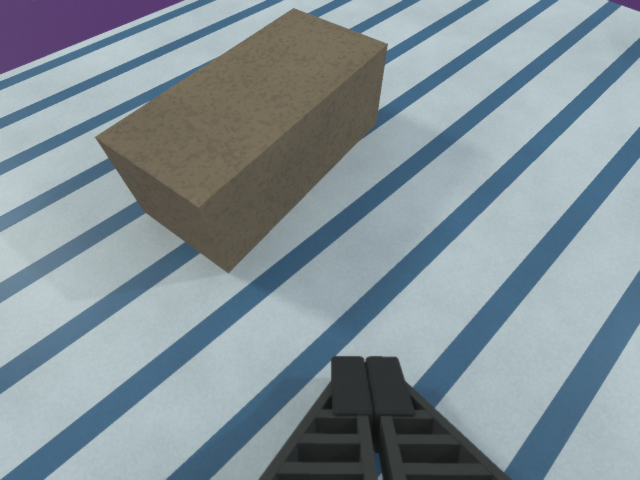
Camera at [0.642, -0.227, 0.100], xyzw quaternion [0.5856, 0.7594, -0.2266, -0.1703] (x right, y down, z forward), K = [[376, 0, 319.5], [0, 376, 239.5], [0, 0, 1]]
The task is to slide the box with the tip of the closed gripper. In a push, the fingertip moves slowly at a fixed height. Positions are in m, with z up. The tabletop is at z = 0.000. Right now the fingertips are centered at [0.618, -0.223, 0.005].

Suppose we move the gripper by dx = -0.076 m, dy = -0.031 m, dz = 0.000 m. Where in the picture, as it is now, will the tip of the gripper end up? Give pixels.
[320, 143]

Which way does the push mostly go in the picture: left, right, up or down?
up

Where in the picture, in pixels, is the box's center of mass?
[263, 129]

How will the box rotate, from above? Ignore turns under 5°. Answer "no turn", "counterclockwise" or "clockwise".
counterclockwise

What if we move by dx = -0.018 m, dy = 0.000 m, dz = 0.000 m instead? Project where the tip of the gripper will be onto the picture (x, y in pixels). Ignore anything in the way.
[376, 308]

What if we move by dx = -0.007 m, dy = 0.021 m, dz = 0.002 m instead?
[454, 364]
